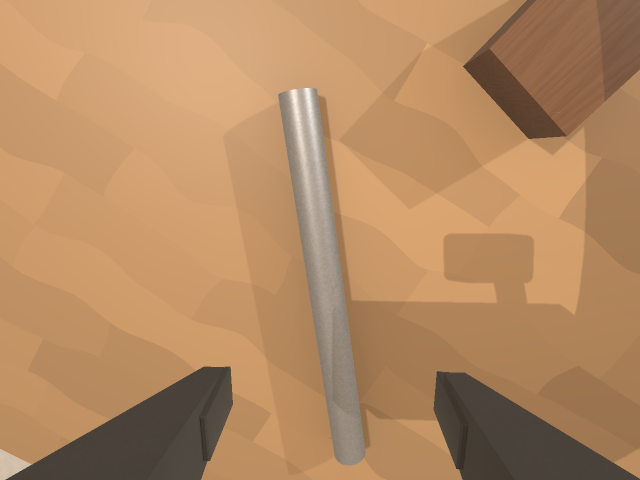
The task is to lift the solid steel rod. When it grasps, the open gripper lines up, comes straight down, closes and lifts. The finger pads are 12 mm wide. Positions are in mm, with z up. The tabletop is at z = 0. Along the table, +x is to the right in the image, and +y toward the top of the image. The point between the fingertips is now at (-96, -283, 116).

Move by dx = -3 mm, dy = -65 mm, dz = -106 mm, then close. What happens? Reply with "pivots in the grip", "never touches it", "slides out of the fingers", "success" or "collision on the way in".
pivots in the grip

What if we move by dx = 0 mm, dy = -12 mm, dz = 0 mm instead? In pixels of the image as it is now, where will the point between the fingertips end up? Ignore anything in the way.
(332, 426)

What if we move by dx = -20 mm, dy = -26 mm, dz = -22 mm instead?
(273, 412)
